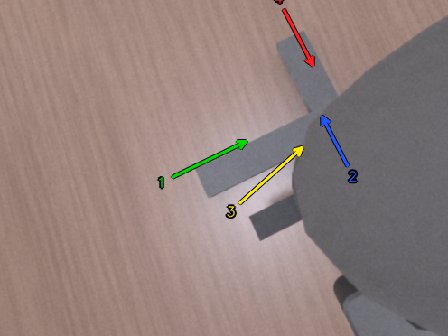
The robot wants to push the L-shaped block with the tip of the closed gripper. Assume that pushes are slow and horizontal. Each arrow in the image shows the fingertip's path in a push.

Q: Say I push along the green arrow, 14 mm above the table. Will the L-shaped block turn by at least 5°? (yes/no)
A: no
